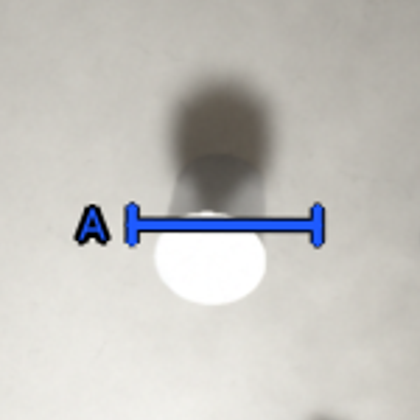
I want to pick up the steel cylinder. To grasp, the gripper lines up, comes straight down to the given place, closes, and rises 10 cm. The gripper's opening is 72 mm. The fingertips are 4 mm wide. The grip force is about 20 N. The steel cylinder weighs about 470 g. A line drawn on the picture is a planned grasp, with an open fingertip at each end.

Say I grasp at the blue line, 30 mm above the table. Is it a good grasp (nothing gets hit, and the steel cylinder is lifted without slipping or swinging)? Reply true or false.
true
